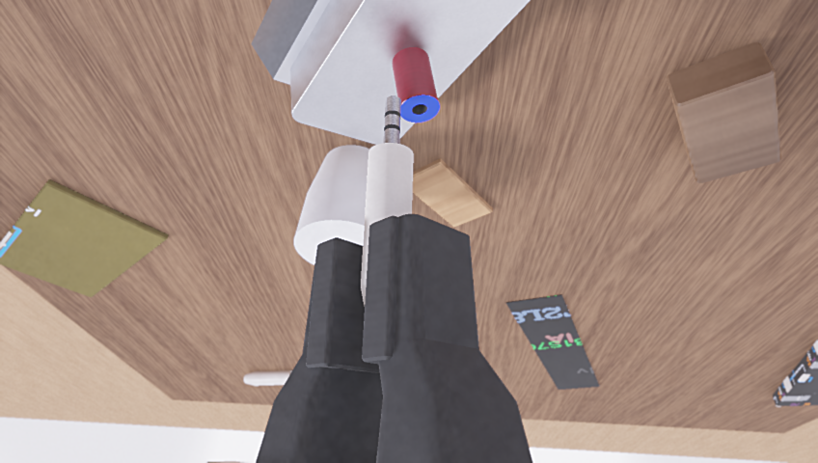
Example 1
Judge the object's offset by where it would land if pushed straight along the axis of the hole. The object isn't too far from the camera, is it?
No, it isn't.
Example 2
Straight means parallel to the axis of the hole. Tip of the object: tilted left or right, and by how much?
Right by 10°
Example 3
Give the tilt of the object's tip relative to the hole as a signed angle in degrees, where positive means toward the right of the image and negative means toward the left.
+10°
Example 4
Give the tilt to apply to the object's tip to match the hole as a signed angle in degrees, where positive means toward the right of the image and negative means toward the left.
-10°
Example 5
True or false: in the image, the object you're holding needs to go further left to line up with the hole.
False
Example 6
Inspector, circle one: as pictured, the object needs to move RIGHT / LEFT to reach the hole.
Right
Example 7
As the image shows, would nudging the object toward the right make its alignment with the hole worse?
No
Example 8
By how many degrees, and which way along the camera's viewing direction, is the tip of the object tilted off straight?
5° toward the camera
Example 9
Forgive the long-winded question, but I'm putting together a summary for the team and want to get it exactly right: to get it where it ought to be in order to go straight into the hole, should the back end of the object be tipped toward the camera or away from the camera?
Toward
